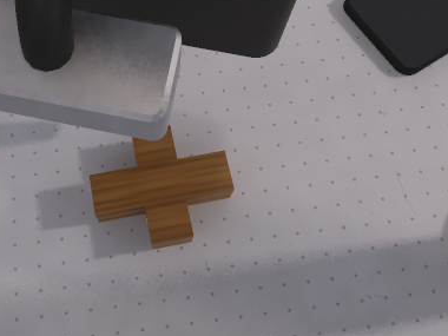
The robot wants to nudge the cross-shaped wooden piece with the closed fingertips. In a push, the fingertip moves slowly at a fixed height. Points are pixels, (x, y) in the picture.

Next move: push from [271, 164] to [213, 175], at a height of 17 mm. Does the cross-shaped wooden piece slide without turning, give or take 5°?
Yes
